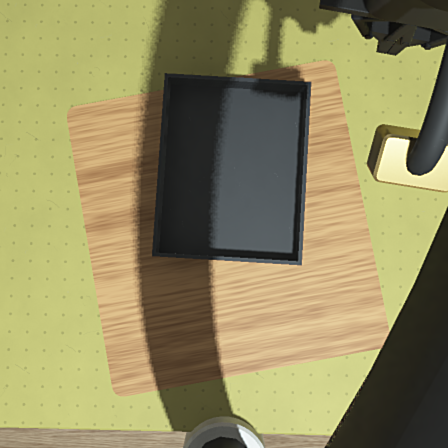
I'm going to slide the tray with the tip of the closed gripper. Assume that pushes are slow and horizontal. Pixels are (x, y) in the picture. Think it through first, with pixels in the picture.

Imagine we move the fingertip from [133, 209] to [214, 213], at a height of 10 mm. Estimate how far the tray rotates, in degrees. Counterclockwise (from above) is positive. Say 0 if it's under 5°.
Center of mass: [232, 171]
Looking along the push, its line passes 46 mm right of the center of mass.
Pushing on the right turns it counterclockwise.
Answer: 25
